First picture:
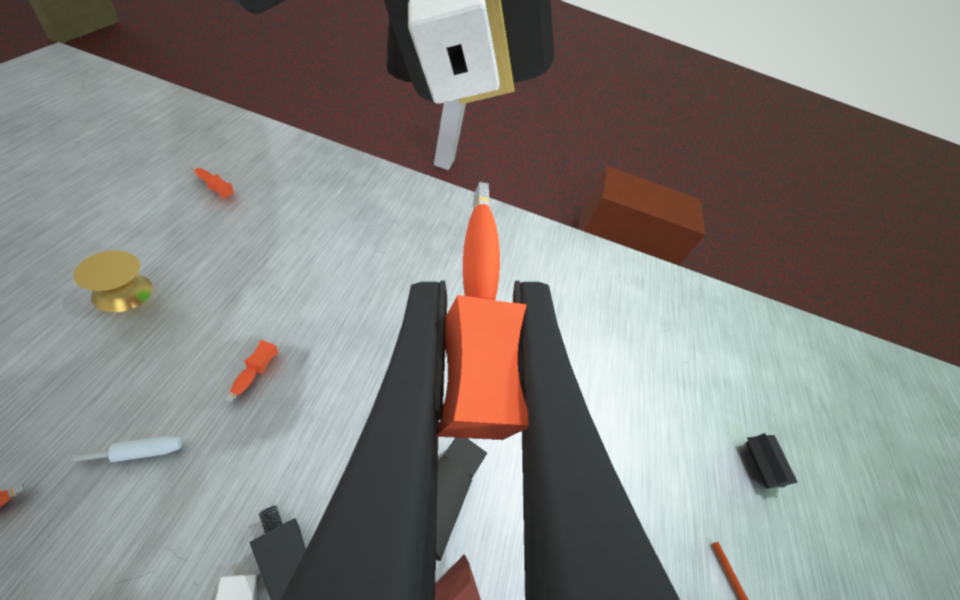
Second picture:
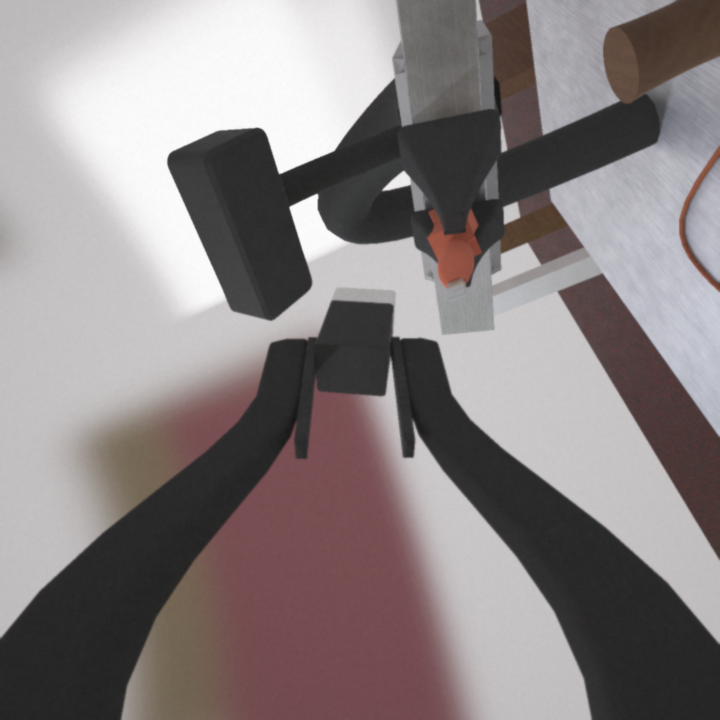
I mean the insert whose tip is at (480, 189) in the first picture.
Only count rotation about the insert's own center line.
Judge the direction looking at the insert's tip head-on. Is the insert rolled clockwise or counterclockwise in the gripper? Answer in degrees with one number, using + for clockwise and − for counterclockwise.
-17

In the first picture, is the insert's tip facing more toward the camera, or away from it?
away

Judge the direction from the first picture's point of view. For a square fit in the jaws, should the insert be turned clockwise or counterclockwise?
counterclockwise
